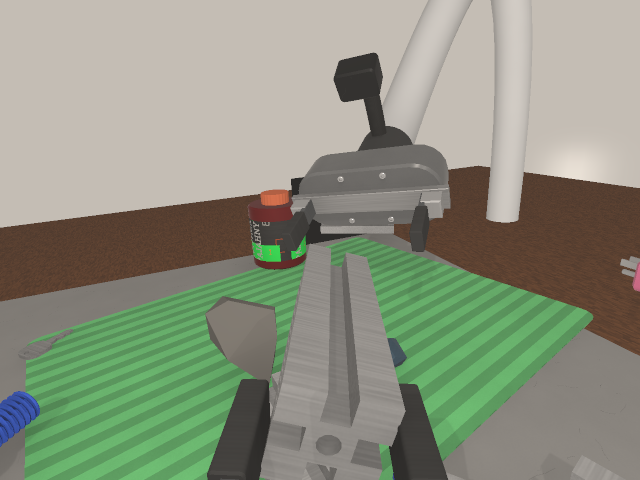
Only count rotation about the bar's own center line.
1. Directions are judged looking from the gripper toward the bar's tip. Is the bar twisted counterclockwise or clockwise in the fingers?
Clockwise
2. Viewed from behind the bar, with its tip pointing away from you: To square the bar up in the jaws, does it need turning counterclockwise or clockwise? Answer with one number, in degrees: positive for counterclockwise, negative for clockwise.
13
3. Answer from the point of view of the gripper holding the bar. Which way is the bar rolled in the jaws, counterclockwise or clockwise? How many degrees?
Clockwise, 13 degrees
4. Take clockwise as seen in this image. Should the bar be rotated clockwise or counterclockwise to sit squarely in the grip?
Counterclockwise
